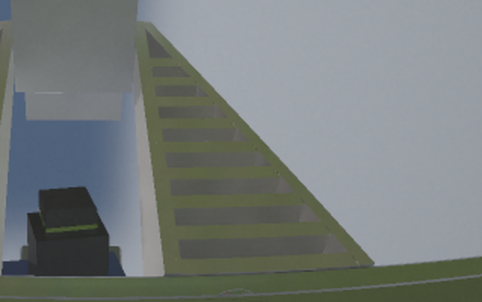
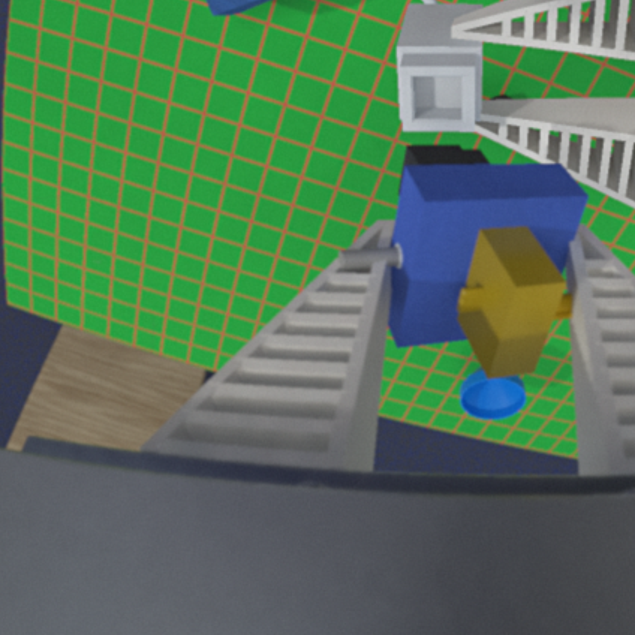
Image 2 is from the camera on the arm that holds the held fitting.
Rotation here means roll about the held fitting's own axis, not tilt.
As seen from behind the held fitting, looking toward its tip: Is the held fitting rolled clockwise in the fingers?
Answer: yes

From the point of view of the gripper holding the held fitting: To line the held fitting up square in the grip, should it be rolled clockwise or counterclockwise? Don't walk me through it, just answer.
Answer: counterclockwise

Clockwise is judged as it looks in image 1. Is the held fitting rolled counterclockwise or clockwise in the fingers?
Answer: counterclockwise

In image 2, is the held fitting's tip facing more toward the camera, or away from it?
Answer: away

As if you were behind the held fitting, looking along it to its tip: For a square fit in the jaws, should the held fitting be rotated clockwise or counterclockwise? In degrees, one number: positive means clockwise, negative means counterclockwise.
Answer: -11.8
